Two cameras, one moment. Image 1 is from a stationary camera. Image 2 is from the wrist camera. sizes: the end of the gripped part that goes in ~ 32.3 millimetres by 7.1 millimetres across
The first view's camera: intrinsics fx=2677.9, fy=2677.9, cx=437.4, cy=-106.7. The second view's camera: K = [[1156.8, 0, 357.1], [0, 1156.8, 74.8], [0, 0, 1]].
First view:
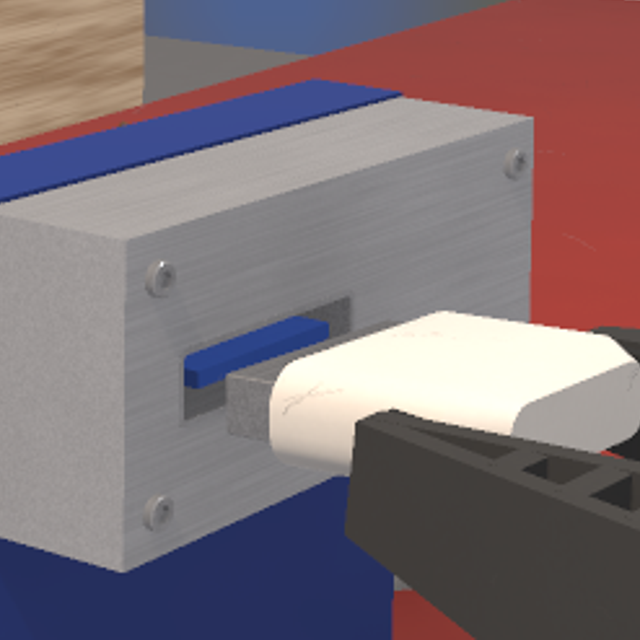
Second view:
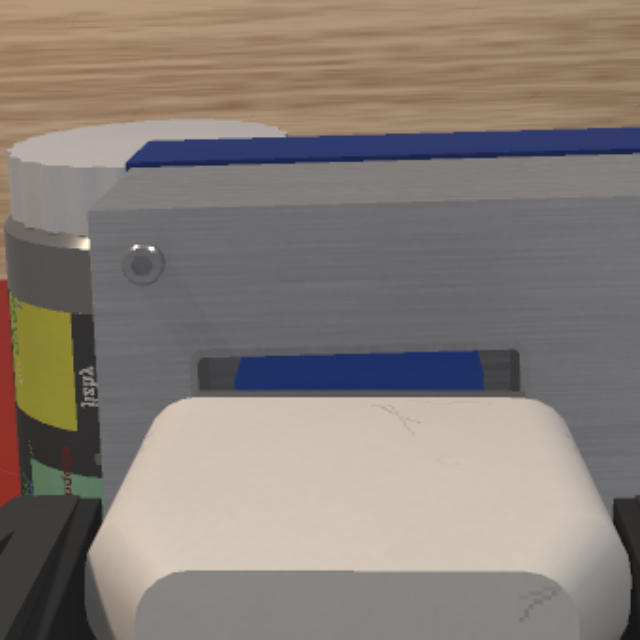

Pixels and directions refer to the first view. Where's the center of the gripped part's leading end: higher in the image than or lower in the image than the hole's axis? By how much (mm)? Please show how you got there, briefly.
Leading end at (309, 374), hole at (270, 355)
Gap along the axis ≈ 5.8 mm
Pushed straight in, it lands at (270, 365)
Its miss has a component of 9.5 px down in the image
Scale that way ≈ 8.47 px/mm
Offset = 9.5 / 8.47 = 1.1 mm
Answer: Lower, 1.1 mm
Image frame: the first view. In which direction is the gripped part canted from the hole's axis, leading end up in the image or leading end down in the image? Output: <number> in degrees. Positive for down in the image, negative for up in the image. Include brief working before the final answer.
Leading end at (309, 374)
30 mm back along its center line: (523, 411)
If it were straight, that would be at (523, 423)
The difference has a component of 11.2 px up in the image
At about 9.03 px/mm, that's 11.2 / 9.03 = 1.2 mm
Its back end leans asin(1.2 / 30) = 2° that way, so its leading end points down in the image
Answer: +2
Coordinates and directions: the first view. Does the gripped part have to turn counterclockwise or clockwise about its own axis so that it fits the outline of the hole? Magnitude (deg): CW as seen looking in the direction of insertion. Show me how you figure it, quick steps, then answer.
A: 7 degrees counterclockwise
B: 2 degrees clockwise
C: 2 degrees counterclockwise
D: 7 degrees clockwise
Across its leading end, its midline runs from (309, 345) to (309, 403)
Matched to the hole, that would run from (308, 345) to (310, 403)
So it's rolled about 2° clockwise
Answer: C
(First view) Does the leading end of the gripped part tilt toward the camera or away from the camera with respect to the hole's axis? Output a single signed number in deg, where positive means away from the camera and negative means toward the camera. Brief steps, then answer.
If it were straight, the gripped part would be seen about 56° from end-on
It's seen about 55° from end-on
Its back end leans 56 - 55 = 1° toward the camera, so its leading end points away from the camera
Answer: +1
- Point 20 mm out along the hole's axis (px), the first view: (408, 386)
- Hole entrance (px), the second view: (359, 390)
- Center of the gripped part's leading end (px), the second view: (359, 425)
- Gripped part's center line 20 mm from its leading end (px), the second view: (358, 516)
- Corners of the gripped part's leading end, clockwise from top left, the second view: (194, 389), (525, 390), (524, 460), (195, 459)
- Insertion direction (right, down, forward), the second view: [0.00, -0.11, 0.99]
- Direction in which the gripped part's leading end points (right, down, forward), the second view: [0.01, -0.07, 1.00]
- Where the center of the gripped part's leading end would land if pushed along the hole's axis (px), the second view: (359, 401)
